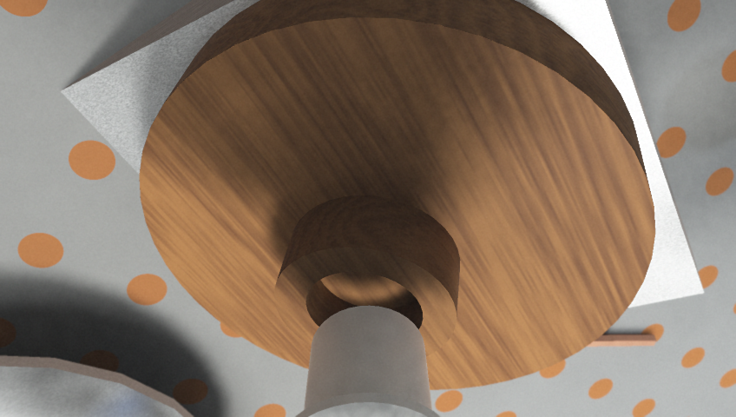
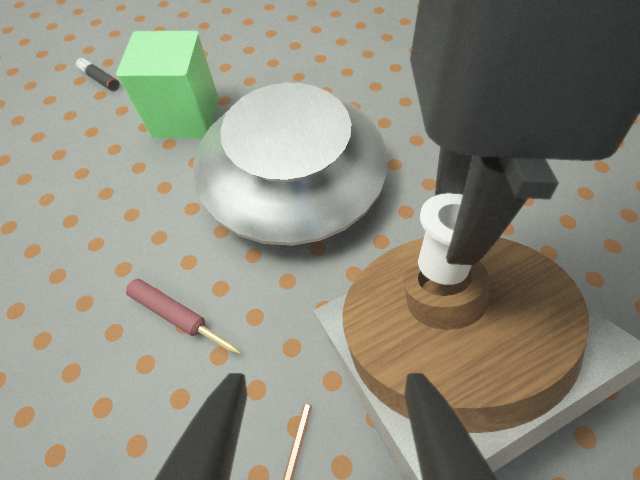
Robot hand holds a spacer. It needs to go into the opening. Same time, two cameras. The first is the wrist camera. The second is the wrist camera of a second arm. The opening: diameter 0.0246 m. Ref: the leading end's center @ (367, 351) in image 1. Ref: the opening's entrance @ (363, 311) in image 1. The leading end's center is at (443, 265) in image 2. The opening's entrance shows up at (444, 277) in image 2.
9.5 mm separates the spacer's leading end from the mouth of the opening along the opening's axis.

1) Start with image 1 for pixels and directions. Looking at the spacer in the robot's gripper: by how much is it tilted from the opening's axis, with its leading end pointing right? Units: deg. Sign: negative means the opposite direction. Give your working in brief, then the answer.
Leading end at (367, 351)
10 mm back along its center line: (367, 388)
If it were straight, that would be at (359, 396)
The difference has a component of 6.3 px right
At about 5.41 px/mm, that's 6.3 / 5.41 = 1.2 mm
Its tail end leans asin(1.2 / 10) = 7° that way, so its leading end points left
So: -7
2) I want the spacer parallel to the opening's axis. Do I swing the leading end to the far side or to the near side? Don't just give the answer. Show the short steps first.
If it were straight, the spacer would be seen about 56° from end-on
It's seen about 40° from end-on
Its tail end leans 56 - 40 = 16° to the near side, so its leading end points to the far side
So: Near side
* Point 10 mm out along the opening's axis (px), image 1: (356, 351)
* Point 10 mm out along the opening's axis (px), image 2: (443, 260)
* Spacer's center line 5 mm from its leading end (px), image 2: (445, 257)
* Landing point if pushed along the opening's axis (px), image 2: (444, 280)
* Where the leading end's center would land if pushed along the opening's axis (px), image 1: (374, 313)
